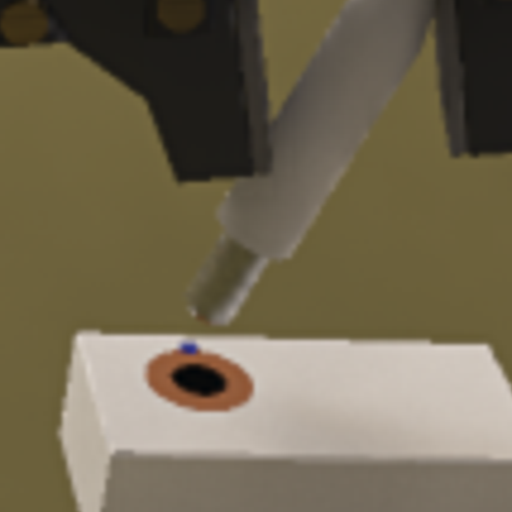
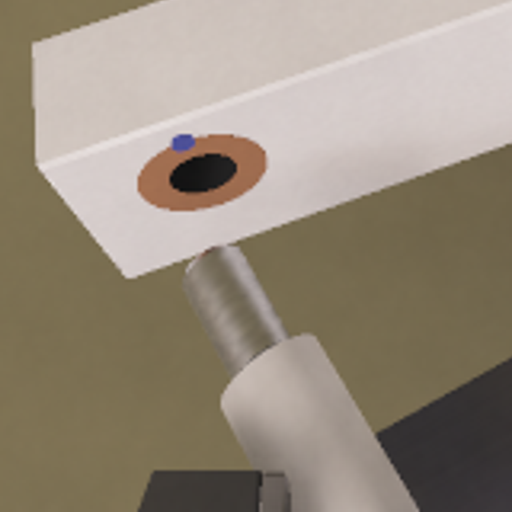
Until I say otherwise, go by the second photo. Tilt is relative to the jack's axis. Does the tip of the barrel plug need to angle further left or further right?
Further right
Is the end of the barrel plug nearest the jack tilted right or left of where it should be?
left
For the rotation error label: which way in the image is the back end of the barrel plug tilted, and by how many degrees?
Right, 19.3°
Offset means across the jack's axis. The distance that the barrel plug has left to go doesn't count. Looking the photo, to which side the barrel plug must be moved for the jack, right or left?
Right
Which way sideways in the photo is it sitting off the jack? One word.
left
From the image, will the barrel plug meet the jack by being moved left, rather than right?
No
